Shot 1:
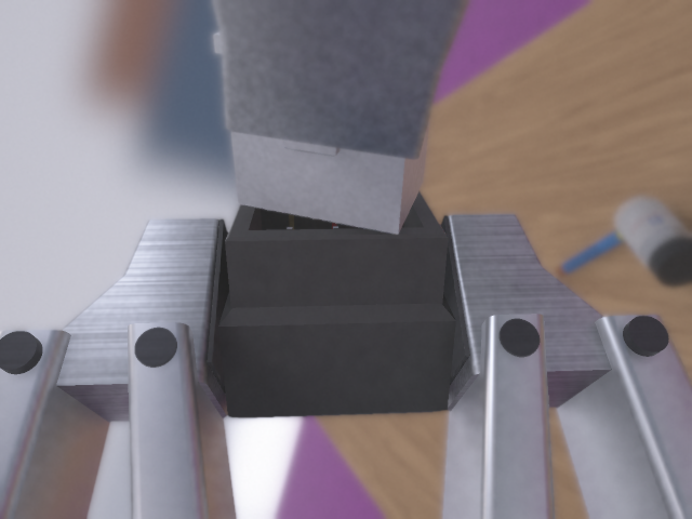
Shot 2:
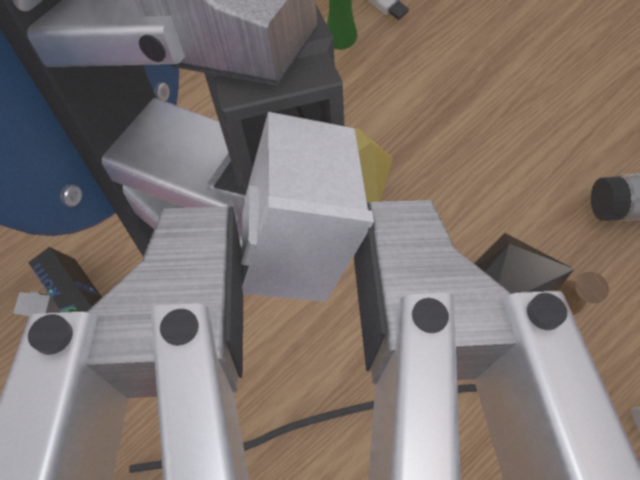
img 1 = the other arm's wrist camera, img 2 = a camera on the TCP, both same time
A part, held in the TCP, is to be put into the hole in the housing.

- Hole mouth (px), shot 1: (334, 209)
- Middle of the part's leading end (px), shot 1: (334, 194)
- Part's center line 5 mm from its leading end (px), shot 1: (334, 159)
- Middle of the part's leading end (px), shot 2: (295, 164)
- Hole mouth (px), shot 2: (293, 157)
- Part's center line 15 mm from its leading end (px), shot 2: (299, 231)
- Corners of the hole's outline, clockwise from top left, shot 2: (240, 119), (329, 98), (336, 187), (262, 206)
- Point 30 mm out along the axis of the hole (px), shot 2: (339, 294)
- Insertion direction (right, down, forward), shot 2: [-0.26, -0.76, 0.60]
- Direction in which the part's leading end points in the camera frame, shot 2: [-0.07, -0.80, 0.60]
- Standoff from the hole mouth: 2.1 mm
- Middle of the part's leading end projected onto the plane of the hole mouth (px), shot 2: (293, 157)
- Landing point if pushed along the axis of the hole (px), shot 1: (334, 209)
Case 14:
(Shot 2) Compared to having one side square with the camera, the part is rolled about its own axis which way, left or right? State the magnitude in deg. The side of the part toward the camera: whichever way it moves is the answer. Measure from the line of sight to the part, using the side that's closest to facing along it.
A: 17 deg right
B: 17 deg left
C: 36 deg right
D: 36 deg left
A
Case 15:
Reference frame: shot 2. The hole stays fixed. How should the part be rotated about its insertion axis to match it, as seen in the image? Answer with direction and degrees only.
counterclockwise 21 degrees
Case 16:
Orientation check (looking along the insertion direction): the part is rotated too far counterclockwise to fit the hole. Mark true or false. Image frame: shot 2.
False
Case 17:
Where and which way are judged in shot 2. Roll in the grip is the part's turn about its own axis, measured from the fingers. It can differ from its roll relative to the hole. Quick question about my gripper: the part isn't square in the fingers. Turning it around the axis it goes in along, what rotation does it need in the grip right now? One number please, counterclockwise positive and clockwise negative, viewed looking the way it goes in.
15°
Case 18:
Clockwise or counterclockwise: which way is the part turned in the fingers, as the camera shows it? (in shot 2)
clockwise
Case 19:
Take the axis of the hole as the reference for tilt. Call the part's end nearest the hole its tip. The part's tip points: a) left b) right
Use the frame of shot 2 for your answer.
b
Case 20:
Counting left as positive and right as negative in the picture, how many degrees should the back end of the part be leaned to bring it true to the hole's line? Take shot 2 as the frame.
-11°
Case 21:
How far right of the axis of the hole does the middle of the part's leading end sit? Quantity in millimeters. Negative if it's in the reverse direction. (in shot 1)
0.0
